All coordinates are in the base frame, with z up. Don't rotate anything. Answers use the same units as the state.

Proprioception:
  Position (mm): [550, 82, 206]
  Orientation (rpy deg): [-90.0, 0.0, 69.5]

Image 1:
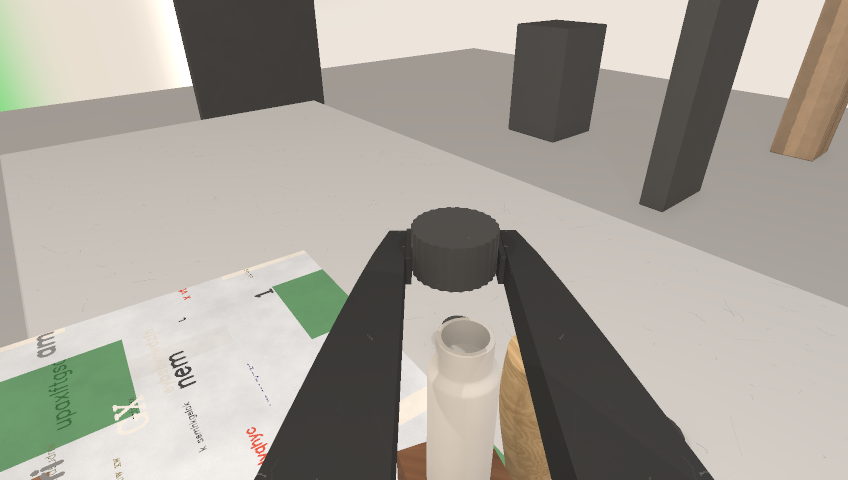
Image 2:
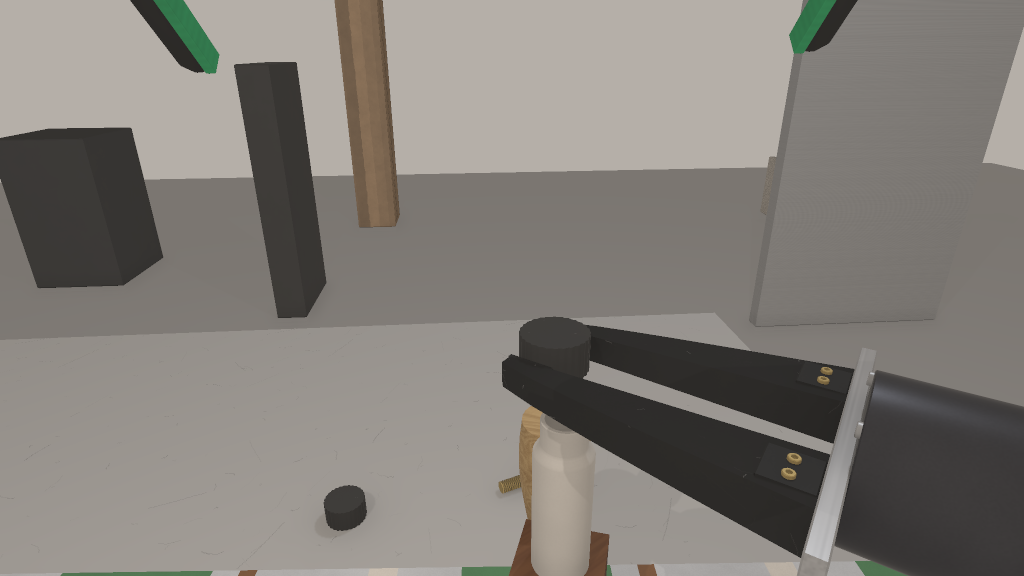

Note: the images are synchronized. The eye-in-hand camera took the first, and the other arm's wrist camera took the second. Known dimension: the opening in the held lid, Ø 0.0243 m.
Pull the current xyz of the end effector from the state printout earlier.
[550, 82, 206]

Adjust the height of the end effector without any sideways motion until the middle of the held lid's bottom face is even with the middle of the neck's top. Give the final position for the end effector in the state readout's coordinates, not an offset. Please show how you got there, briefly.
Now at [550, 82, 206]
Move by [0, 0, -28]
x: 550 + 0 = 550
y: 82 + 0 = 82
z: 206 - 28 = 178
=> [550, 82, 178]

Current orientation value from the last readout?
[-90.0, 0.0, 69.5]
